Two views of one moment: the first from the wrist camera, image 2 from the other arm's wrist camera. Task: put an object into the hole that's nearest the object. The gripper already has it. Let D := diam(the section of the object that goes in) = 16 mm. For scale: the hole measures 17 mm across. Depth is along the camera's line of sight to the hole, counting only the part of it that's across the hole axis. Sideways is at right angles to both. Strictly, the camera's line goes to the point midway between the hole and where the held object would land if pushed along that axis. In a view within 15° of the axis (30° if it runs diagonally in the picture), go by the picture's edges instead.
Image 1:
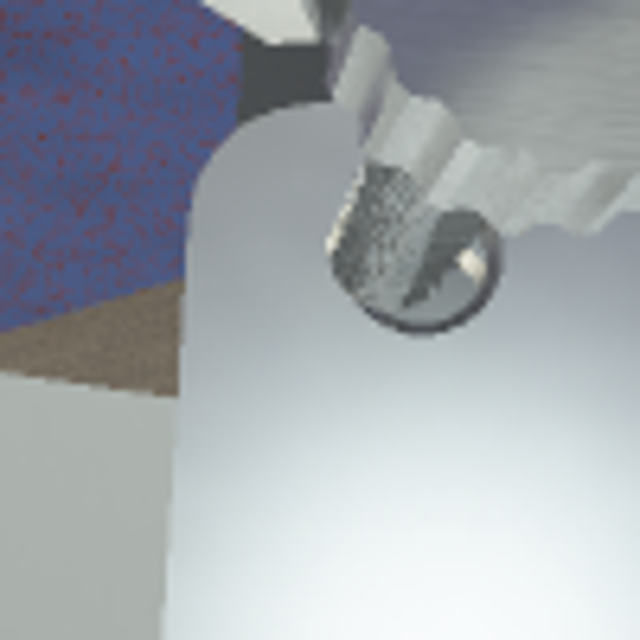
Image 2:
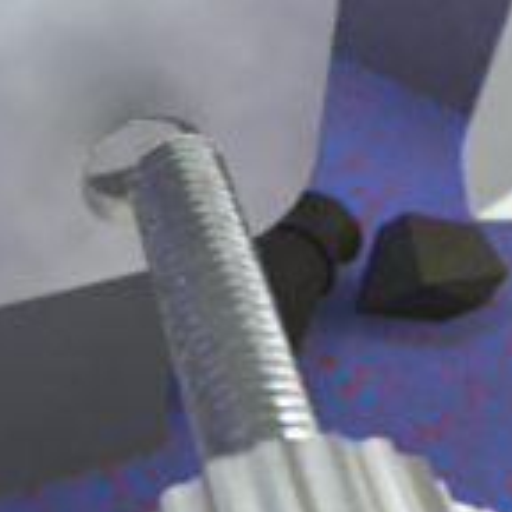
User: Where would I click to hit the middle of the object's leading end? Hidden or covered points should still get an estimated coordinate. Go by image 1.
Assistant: (387, 252)

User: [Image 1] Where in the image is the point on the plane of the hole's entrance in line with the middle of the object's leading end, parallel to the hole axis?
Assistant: (387, 256)

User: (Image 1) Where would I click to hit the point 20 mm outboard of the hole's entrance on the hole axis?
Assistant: (419, 208)

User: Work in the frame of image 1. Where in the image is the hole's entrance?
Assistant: (422, 254)

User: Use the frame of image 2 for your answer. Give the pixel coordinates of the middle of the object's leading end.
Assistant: (174, 171)

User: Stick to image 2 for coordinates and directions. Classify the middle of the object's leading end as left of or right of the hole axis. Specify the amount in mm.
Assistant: Right, 4.0 mm

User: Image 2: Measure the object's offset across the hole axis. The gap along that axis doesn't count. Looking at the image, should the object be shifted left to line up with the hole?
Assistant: Yes

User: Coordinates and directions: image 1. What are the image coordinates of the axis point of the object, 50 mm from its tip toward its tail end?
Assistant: (476, 109)

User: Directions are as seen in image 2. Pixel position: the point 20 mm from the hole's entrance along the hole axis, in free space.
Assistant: (196, 250)

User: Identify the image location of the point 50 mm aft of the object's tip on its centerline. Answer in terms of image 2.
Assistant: (249, 412)

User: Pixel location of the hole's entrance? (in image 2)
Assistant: (144, 171)

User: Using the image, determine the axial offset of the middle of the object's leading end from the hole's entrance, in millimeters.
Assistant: 1.6 mm

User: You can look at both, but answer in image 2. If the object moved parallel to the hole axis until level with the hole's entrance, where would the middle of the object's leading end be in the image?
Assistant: (170, 165)

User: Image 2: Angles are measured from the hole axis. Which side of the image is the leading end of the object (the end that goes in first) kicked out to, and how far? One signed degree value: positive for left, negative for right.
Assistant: -11°

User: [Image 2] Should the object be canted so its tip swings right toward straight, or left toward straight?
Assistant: Left
